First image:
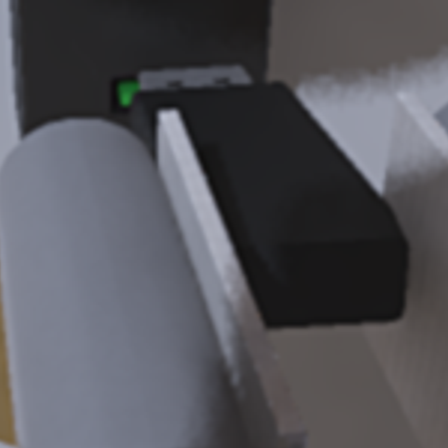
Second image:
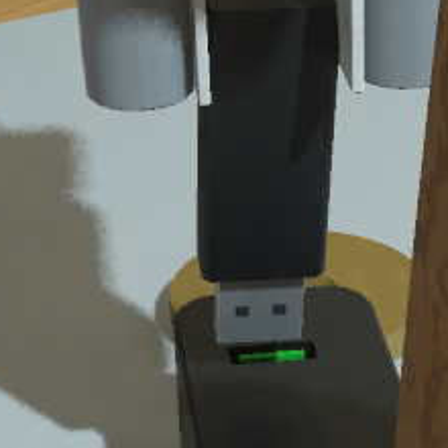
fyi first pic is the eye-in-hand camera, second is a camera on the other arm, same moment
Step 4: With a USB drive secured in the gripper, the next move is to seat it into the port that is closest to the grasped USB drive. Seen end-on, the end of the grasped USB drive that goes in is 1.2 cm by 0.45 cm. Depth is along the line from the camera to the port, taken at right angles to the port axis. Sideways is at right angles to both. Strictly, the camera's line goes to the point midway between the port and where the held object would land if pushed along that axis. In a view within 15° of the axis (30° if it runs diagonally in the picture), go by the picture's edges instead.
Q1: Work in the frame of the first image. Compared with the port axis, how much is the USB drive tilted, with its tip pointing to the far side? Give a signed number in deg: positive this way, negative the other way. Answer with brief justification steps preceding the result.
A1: If it were straight, the USB drive would be seen about 28° from end-on
It's seen about 19° from end-on
Its rear end leans 28 - 19 = 9° to the near side, so its tip points to the far side
So: 9
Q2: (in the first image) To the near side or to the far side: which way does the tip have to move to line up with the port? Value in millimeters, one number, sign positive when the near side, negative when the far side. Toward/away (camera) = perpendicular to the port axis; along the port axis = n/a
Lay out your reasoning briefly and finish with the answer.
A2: The first image: tip at [190, 86], port at [161, 92]
The second image: tip at [257, 332], port at [272, 352]
Let g be the gap along the axis, d the offset away from the first image's camera, and s the offset to the right in the first image
s ≈ 3.4 mm
In the first image it looks 0.6 mm out along the axis: 0.47 g + 0.88 d - 0.02 s = 0.6
In the second image it looks 2.9 mm out along the axis: 0.86 g + 0.44 d - 0.24 s = 2.9
Solving: g = 5.4 mm, d = -2.1 mm
So: -2.1
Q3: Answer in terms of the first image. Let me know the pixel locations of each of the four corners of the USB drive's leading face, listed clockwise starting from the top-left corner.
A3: [139, 71], [241, 65], [240, 101], [139, 108]
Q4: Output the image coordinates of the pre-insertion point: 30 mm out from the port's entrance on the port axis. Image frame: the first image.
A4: [213, 222]
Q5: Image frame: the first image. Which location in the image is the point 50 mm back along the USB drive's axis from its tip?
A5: [296, 271]
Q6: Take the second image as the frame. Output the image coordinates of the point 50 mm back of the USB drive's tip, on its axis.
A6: [269, 12]
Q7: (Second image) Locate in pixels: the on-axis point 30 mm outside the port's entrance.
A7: [267, 161]
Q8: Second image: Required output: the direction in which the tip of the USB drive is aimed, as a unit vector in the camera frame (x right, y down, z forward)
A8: [-0.03, 0.70, 0.72]
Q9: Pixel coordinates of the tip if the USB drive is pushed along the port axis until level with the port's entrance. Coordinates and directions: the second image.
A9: [258, 365]
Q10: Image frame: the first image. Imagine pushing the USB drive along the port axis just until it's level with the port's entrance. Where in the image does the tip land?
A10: [181, 67]
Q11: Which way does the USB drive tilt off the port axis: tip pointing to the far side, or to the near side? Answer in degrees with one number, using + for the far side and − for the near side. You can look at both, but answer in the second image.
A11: 9
